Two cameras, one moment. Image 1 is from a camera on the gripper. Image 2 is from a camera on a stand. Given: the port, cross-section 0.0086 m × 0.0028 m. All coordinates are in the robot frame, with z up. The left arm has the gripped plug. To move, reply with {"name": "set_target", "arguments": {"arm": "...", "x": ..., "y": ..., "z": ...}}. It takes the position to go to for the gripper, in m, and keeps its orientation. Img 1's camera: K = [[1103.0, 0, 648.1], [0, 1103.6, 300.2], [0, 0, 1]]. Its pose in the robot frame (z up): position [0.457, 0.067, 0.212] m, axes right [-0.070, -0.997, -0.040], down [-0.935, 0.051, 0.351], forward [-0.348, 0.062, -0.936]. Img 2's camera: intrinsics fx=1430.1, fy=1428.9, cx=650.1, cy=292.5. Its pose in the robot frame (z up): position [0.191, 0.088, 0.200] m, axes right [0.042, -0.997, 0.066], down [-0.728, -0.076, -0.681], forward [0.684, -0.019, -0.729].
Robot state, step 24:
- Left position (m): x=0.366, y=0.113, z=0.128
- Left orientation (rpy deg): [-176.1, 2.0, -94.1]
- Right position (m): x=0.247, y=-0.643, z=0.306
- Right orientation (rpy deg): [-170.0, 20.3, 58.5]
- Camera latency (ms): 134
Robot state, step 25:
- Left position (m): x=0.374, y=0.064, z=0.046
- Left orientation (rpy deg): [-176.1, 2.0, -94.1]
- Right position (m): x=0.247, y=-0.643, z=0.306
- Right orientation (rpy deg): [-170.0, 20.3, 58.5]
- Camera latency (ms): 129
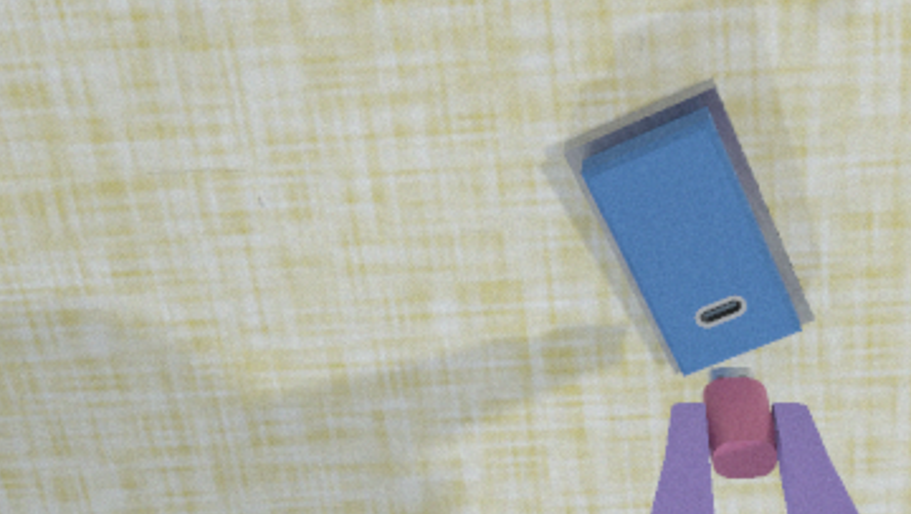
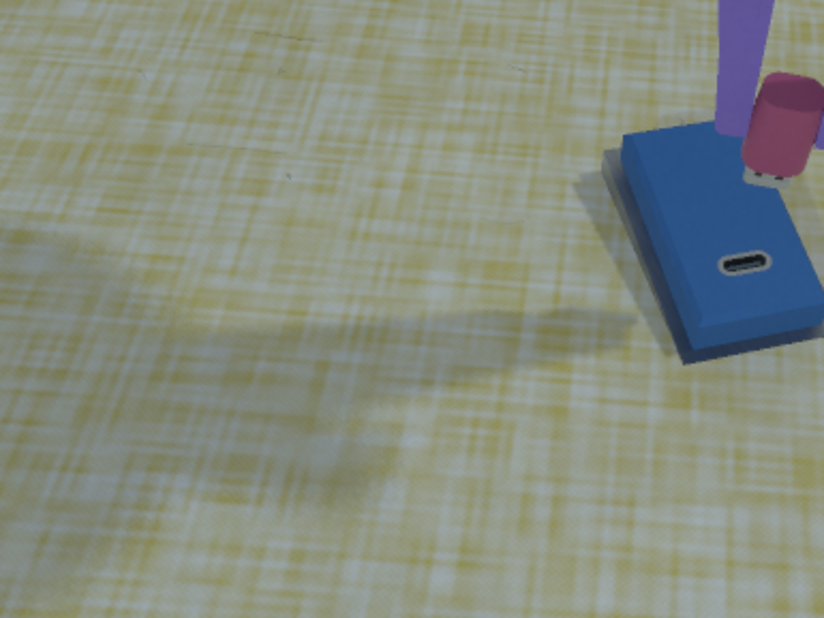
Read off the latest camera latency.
129 ms
